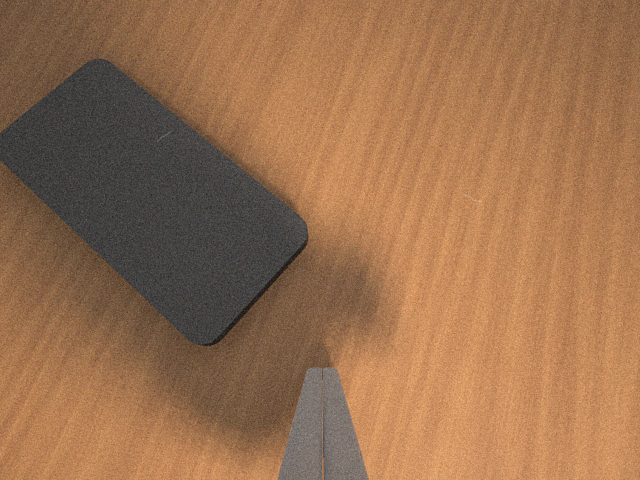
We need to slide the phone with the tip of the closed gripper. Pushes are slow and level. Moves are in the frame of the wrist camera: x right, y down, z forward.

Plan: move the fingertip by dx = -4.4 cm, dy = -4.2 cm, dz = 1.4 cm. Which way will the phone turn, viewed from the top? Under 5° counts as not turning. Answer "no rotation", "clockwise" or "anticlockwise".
no rotation
